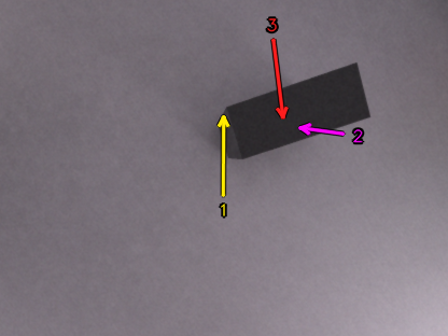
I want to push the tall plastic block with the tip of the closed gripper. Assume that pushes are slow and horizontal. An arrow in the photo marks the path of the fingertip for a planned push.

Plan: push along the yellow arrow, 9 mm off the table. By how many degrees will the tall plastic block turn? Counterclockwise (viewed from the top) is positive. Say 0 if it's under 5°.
-41
